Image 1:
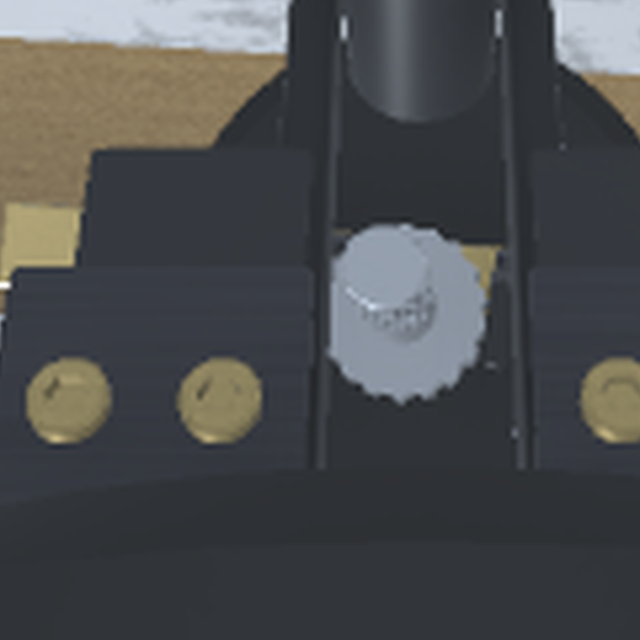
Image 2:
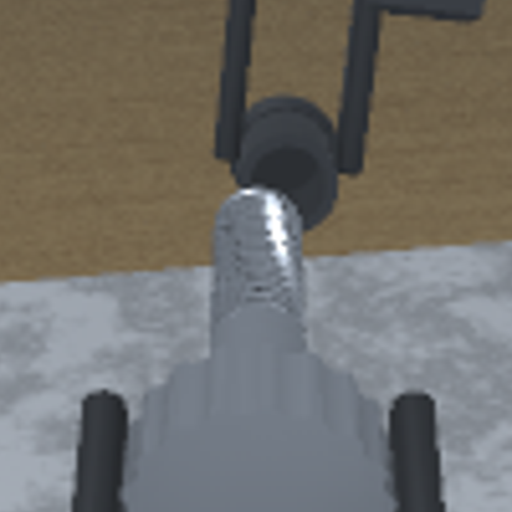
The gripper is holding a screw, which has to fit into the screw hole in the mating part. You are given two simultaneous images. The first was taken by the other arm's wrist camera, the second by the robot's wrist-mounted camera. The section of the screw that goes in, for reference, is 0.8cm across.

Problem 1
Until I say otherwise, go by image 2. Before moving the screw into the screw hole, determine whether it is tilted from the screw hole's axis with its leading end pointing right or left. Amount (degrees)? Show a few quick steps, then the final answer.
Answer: Leading end at x=257, y=224
30 mm back along its center line: x=258, y=429
If it were straight, that would be at x=257, y=299
The difference has a component of 0.0 px left
At about 13.75 px/mm, that's 0.0 / 13.75 = 0.0 mm
Its tail end leans asin(0.0 / 30) = 0° that way
Answer: 0 degrees
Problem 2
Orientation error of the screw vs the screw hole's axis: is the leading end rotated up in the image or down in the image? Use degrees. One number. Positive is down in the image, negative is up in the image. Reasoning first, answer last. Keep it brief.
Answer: Leading end at x=257, y=224
30 mm back along its center line: x=258, y=429
If it were straight, that would be at x=257, y=299
The difference has a component of 137.1 px down in the image
At about 13.26 px/mm, that's 137.1 / 13.26 = 10.3 mm
Its tail end leans asin(10.3 / 30) = 20° that way, so its leading end points up in the image
Answer: -20
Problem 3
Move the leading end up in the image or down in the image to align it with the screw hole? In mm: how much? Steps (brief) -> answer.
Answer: Leading end at x=257, y=224, screw hole at x=288, y=185
Gap along the axis ≈ 31.2 mm
Pushed straight in, it lands at x=257, y=173
Its miss has a component of 11.6 px up in the image
Scale that way ≈ 9.11 px/mm
Offset = 11.6 / 9.11 = 1.3 mm
Answer: down, 1.3 mm
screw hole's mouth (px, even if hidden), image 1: x=421, y=60
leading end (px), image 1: x=383, y=266
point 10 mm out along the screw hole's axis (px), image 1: x=421, y=132
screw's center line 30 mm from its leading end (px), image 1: x=400, y=306
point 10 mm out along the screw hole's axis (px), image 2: x=290, y=199
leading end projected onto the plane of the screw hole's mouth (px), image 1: x=376, y=70
